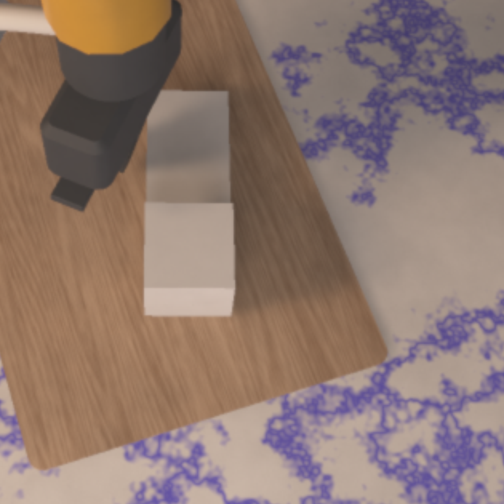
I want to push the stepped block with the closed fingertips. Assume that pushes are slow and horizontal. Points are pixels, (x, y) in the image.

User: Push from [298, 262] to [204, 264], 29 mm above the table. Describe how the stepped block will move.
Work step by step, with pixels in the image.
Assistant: In the image, it goes mostly left.
The center of mass is at [188, 216]. Projected to the push's height, it's at [188, 205].
The push's line passes below the center of mass.
Pushing left, below the center of mass, turns it clockwise.
Answer: It slides, and turns clockwise by about 15° (seen from above).
